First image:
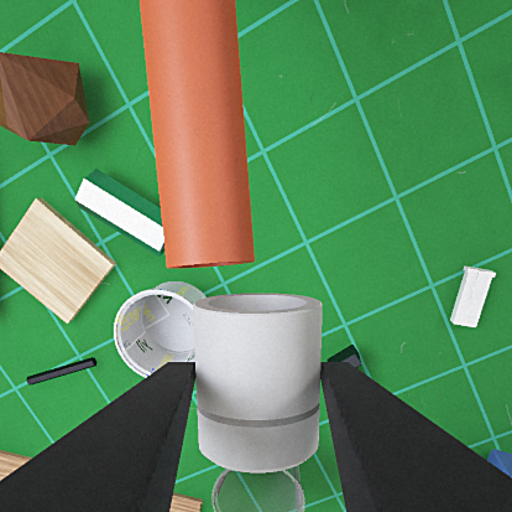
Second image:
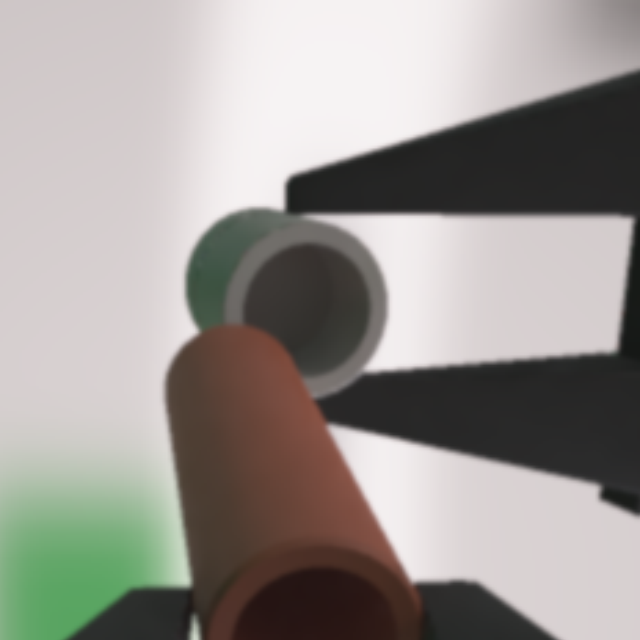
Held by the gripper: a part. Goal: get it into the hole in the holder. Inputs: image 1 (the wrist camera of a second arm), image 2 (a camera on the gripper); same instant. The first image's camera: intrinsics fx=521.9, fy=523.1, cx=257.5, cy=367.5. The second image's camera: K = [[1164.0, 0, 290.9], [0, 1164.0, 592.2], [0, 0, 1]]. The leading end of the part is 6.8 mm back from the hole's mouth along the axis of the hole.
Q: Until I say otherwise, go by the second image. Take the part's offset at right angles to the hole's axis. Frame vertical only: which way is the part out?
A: Toward the bottom
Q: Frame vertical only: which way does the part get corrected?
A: Toward the top
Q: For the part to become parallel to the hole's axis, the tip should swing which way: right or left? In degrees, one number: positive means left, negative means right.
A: 7
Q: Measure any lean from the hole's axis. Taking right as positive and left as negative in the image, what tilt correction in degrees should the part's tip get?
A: -7°
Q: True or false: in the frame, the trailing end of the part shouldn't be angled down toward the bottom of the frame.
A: True
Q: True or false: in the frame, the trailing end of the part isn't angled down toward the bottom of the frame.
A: False
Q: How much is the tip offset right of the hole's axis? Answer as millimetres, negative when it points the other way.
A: -14.3
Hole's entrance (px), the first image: [257, 302]
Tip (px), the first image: [211, 264]
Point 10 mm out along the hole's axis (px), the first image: [257, 255]
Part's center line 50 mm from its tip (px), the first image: [191, 38]
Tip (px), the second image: [231, 391]
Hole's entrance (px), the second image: [307, 312]
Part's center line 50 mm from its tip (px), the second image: [270, 509]
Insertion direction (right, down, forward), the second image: [-0.26, -0.36, 0.89]
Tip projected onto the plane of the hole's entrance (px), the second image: [222, 383]
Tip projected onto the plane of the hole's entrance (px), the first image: [212, 293]
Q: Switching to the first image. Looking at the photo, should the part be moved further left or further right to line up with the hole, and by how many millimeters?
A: Further right, 10.4 mm
